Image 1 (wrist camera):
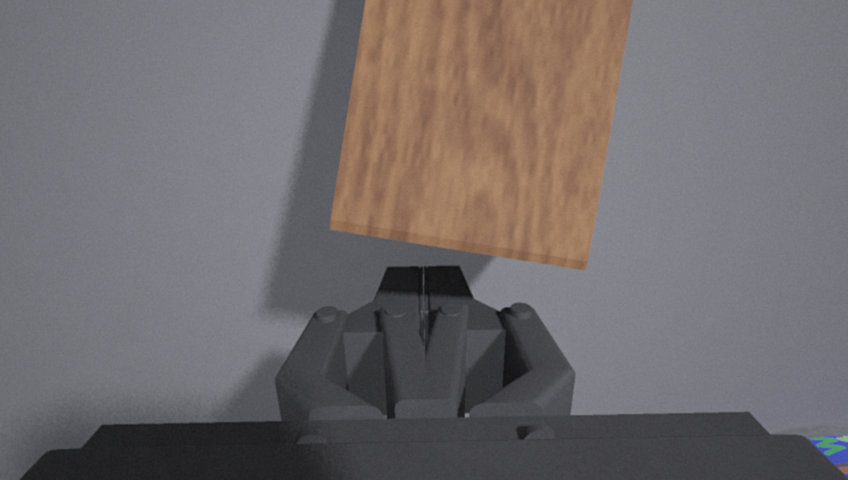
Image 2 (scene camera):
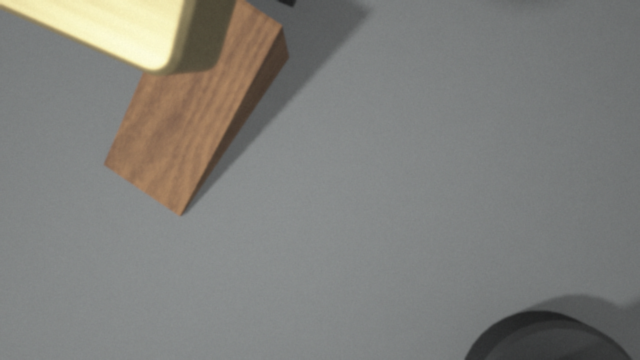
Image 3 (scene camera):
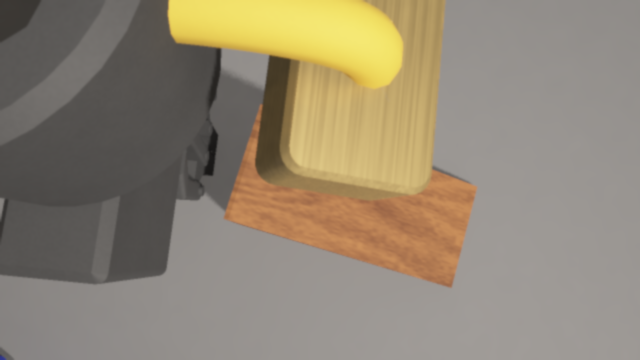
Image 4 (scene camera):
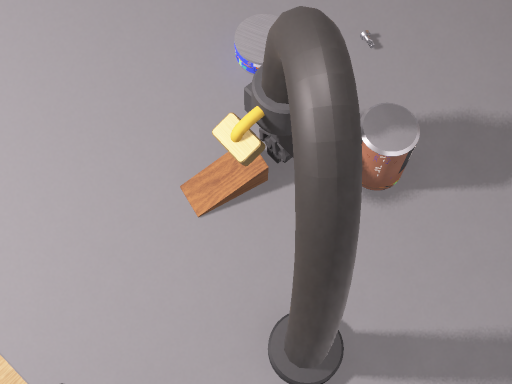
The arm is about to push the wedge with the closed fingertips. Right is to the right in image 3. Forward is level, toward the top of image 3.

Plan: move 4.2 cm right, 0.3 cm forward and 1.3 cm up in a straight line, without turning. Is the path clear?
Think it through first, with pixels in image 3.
Path of the gripper's tip: [192, 152] to [276, 140]
Height above the table: 0.7 cm to 2.0 cm
After 1.5 cm, a finger hits the wedge at [233, 192].
Answer: No
